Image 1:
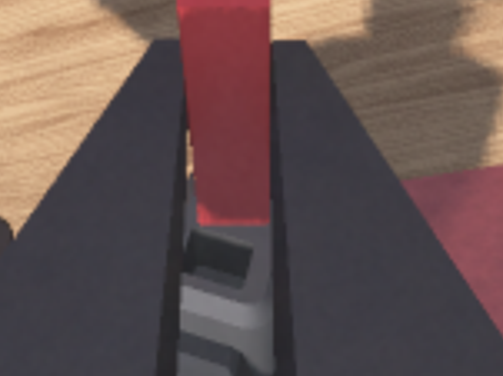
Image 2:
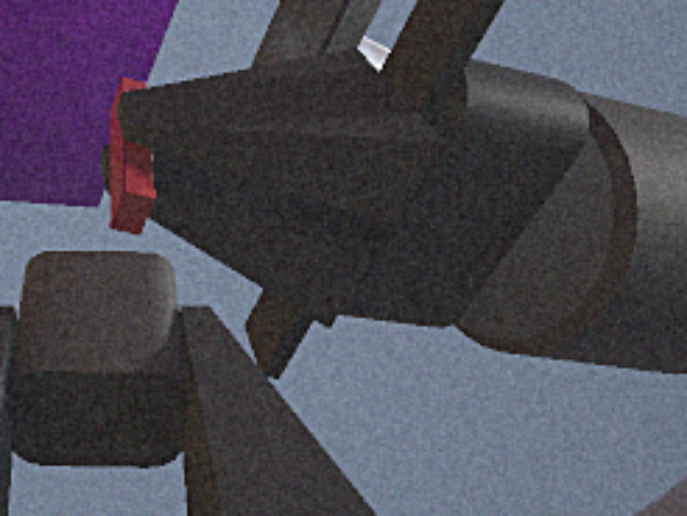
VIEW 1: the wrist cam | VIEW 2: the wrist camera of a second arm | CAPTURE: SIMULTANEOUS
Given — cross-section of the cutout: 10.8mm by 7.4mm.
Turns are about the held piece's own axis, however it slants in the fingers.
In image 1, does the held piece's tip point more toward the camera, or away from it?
away
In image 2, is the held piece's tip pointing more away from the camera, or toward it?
toward
